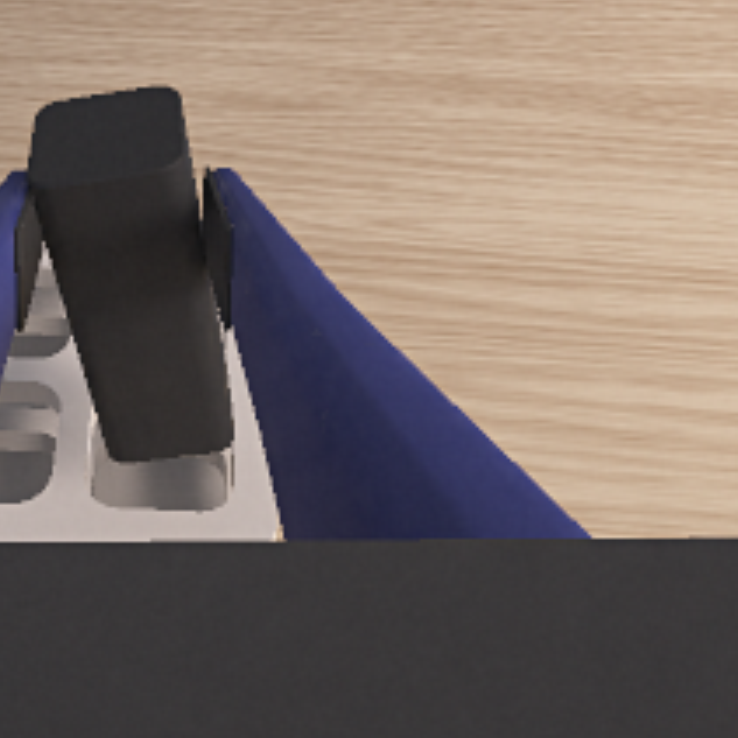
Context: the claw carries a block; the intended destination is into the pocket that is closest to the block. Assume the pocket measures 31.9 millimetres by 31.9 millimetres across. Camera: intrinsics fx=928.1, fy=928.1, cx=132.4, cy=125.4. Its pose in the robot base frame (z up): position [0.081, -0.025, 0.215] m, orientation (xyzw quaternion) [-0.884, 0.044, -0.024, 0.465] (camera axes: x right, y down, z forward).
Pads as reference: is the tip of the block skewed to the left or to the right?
right
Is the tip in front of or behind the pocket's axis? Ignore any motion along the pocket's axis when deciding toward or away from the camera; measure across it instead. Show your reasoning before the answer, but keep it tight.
Tip at (168, 406), pocket at (160, 444)
Gap along the axis ≈ 17.4 mm
Pushed straight in, it lands at (167, 459)
Its miss has a component of 14.8 px toward the viewer
Scale that way ≈ 3.91 px/mm
Offset = 14.8 / 3.91 = 3.8 mm
Answer: in front
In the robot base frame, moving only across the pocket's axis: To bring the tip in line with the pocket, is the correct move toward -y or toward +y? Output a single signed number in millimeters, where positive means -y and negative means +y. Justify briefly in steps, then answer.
Move to the right ≈ -1.6 mm, along [0.99, -0.15, 0.00]
Move away from the viewer ≈ 3.8 mm, along [0.15, 0.99, 0.00]
y: -1.6 × -0.15 + 3.8 × 0.99 = 4.0 mm
Answer: -4.0
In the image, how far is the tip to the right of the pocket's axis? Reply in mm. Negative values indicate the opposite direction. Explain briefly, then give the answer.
Tip at (168, 406), pocket at (160, 444)
Gap along the axis ≈ 17.4 mm
Pushed straight in, it lands at (167, 459)
Its miss has a component of 7.1 px to the right
Scale that way ≈ 4.58 px/mm
Offset = 7.1 / 4.58 = 1.6 mm
Answer: 1.6
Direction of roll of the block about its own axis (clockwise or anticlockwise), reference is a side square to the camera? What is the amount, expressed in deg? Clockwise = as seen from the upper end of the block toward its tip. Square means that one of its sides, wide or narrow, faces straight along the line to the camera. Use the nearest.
clockwise, 8 degrees
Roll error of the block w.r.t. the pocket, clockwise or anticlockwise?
anticlockwise
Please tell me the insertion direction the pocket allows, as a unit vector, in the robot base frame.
[0.00, 0.00, -1.00]
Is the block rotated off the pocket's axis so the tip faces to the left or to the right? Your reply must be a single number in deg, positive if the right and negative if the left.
10
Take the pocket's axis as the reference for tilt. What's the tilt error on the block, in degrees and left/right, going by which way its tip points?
10° right
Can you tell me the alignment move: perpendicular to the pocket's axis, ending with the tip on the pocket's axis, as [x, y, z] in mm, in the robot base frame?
[-1.0, 4.0, 0.0]
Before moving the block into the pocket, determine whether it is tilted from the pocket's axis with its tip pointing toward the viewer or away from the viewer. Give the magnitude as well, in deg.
toward, 1 degree
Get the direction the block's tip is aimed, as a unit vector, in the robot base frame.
[0.17, -0.04, -0.98]
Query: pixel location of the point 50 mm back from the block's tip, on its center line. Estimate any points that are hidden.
(126, 220)
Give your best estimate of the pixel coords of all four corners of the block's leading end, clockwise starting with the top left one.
(110, 368), (223, 353), (234, 450), (108, 465)
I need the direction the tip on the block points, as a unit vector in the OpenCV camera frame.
[0.17, 0.82, 0.54]
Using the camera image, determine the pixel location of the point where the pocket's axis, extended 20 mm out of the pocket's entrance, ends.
(162, 383)
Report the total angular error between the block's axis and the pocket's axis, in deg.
10 degrees
